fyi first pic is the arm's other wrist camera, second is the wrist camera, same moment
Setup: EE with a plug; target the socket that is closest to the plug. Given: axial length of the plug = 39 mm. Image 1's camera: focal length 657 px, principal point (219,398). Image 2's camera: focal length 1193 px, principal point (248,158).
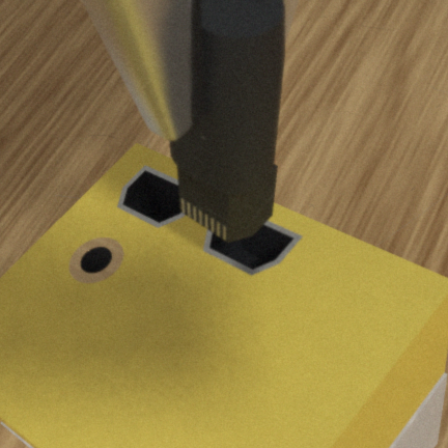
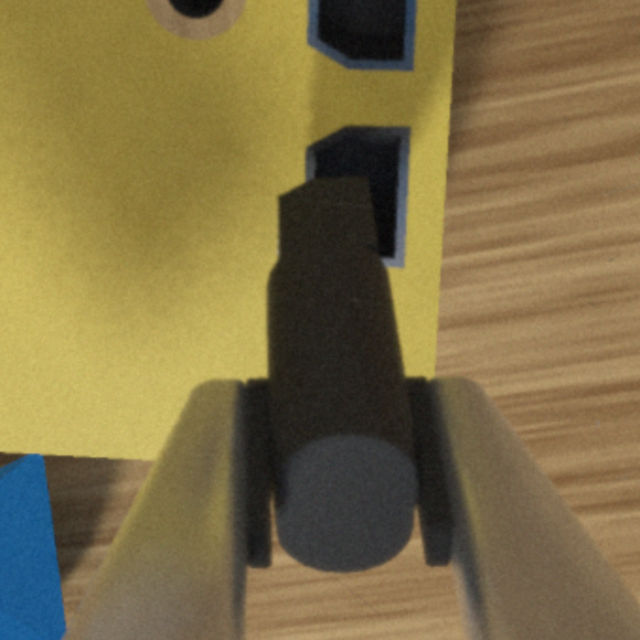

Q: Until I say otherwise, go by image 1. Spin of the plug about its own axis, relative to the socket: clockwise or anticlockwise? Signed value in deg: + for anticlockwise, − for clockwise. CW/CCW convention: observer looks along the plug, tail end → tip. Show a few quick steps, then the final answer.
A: Across its tip, its midline runs from (188,189) to (255,233)
Matched to the socket, that would run from (188,189) to (255,233)
So it's rolled about 0°
So: 0
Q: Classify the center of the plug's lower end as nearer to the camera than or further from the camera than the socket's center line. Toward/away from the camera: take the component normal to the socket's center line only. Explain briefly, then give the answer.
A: Image 1: tip at (221,211), socket at (246,241)
Image 2: tip at (321,234), socket at (356,197)
Let g be the gap along the axis, d the offset away from image 1's camera, and s the offset to the right in image 1
s ≈ -2.9 mm
In image 1 it looks 6.3 mm out along the axis: 0.68 g + 0.73 d + 0.01 s = 6.3
In image 2 it looks 4.4 mm out along the axis: 0.37 g - 0.73 d + 0.58 s = 4.4
Solving: g = 11.8 mm, d = -2.3 mm
So: Nearer
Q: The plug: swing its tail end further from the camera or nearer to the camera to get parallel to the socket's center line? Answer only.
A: Further
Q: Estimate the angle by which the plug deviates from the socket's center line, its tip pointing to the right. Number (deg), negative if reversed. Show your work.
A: Tip at (221,211)
30 mm back along its center line: (221,62)
If it were straight, that would be at (173,58)
The difference has a component of 44.8 px to the right
At about 7.25 px/mm, that's 44.8 / 7.25 = 6.2 mm
Its tail end leans asin(6.2 / 30) = 12° that way, so its tip points to the left
So: -12
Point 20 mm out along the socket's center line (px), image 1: (224,161)
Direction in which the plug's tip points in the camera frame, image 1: [0.00, 0.43, 0.90]
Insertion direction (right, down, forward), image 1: [0.22, 0.47, 0.86]
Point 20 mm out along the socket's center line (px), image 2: (353,267)
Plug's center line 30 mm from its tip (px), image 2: (338,428)
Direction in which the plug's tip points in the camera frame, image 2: [0.00, -0.53, 0.85]
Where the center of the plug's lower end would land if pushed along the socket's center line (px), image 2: (325,196)
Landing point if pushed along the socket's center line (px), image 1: (234,254)
